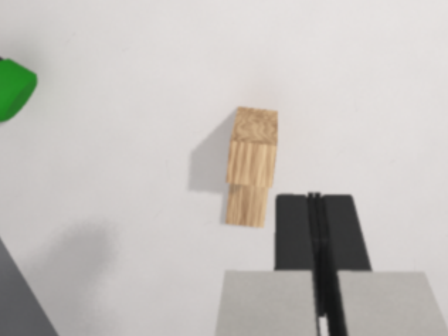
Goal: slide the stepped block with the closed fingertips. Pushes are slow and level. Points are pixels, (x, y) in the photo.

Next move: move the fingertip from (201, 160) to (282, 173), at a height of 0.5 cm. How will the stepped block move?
It slides, and turns counterclockwise by about 65° (seen from above).
